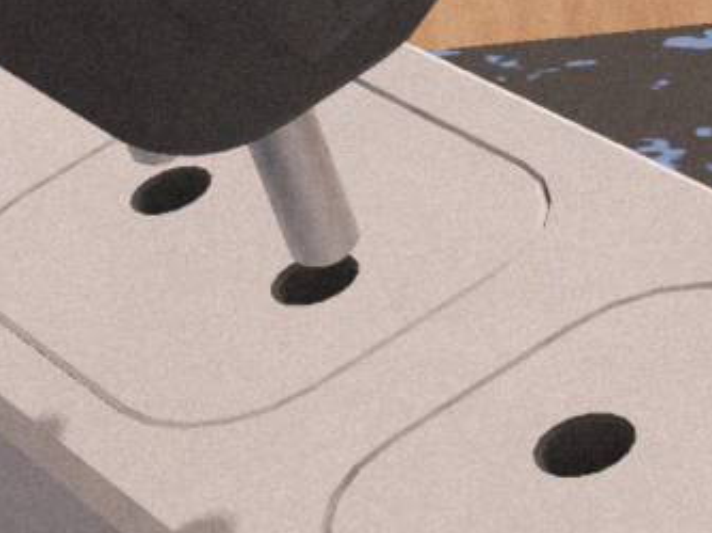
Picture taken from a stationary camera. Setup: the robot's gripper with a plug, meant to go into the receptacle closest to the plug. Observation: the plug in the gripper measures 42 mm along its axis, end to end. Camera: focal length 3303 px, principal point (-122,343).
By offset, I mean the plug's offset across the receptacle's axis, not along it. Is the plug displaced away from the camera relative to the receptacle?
No
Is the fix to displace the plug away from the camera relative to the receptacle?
Yes
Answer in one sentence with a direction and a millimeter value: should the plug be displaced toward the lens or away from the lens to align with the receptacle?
It should be displaced 11.7 mm away from the lens.
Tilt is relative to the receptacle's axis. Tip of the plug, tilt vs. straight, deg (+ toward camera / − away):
-3°
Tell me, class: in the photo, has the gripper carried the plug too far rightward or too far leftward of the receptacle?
It has carried it too far rightward.
